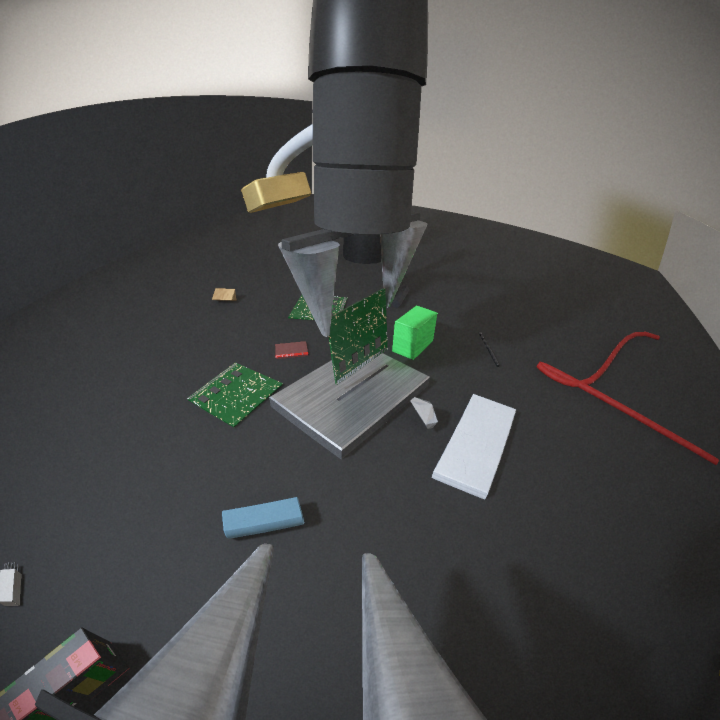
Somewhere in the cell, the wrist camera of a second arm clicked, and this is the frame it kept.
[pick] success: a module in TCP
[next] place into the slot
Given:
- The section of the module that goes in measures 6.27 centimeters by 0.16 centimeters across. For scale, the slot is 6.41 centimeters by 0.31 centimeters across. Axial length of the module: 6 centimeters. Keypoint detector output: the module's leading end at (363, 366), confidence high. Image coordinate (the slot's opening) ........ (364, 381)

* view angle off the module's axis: 53 degrees
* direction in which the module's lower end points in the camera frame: [0.07, 0.80, 0.59]
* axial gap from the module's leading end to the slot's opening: 10.2 mm
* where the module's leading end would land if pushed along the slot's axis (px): (362, 375)
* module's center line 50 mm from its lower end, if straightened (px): (365, 313)
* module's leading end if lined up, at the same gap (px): (364, 371)
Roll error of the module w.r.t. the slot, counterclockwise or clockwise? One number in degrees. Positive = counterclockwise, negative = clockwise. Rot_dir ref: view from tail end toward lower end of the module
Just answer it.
-2
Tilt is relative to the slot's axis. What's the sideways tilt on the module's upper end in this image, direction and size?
Left, 6°
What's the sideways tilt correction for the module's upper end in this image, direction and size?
Right, 6°
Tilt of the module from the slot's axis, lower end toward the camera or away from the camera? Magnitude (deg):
away, 1 degree
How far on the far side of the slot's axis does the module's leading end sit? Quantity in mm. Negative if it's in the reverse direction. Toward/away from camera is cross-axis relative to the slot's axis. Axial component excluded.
7.7
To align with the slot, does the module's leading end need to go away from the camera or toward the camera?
toward
